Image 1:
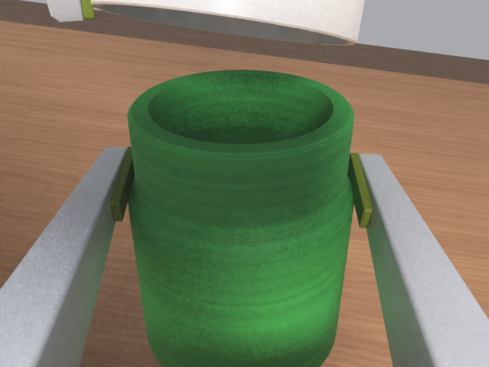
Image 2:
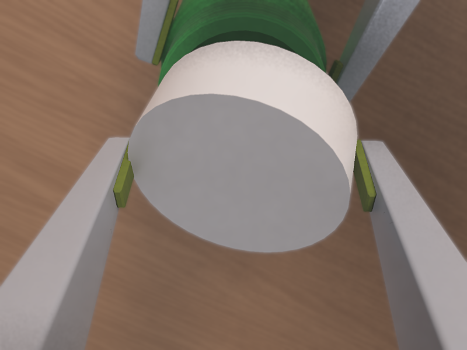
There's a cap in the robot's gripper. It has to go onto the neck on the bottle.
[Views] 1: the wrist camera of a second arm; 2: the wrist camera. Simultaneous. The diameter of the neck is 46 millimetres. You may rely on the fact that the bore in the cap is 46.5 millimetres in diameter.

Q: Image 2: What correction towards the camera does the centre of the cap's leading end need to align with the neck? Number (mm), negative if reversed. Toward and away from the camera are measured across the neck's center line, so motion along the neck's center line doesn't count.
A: 0.8
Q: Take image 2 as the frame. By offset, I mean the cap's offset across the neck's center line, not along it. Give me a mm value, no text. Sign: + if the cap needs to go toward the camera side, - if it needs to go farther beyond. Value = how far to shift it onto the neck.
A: 0.8
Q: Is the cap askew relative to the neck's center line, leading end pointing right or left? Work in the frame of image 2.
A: Right
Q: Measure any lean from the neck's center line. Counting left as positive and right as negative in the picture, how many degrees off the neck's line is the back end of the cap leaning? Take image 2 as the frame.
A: 13°
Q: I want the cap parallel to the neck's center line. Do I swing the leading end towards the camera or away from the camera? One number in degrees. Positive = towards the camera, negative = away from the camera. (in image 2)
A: -13
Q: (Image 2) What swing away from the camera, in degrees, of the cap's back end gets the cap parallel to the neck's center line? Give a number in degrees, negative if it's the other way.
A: -13
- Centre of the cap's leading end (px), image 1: [225, 27]
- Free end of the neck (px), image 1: [240, 103]
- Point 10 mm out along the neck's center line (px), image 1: [240, 55]
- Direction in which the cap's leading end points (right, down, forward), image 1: [-0.13, 0.96, 0.24]
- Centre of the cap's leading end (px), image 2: [253, 130]
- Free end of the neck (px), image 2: [242, 100]
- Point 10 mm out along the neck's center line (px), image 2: [242, 117]
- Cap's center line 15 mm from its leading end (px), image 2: [238, 174]
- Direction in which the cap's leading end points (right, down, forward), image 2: [0.25, -0.72, 0.65]
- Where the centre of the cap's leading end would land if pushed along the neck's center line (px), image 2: [252, 103]
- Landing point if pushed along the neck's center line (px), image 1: [227, 103]
